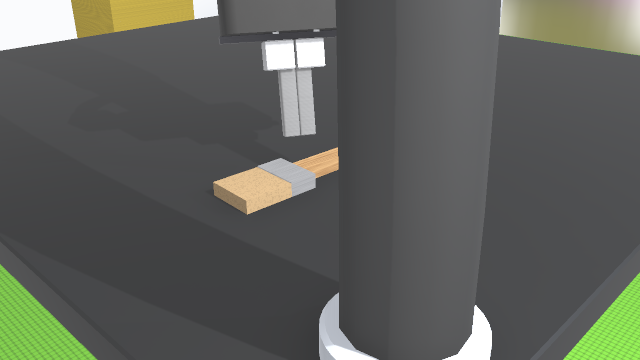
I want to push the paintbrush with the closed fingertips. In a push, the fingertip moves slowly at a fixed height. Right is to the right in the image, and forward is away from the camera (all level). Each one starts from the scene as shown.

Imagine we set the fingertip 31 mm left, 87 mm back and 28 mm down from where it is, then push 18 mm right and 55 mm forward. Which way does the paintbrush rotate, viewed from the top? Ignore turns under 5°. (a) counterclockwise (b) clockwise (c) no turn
b

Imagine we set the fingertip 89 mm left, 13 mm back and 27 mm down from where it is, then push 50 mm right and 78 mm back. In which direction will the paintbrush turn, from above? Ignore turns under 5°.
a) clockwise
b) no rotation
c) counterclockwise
c

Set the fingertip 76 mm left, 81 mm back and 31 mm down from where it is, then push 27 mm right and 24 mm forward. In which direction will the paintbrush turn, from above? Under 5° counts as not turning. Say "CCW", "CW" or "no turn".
no turn

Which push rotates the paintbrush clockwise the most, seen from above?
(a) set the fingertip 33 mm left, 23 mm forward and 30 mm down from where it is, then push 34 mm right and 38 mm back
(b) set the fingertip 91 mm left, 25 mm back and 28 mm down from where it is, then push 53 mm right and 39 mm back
(a)

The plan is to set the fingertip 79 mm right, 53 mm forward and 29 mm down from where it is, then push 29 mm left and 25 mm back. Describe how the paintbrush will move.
It slides along with almost no turn.

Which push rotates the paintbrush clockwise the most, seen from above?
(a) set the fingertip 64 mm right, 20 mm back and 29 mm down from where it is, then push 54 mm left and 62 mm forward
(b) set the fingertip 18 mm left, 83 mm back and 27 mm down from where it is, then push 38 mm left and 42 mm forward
(b)
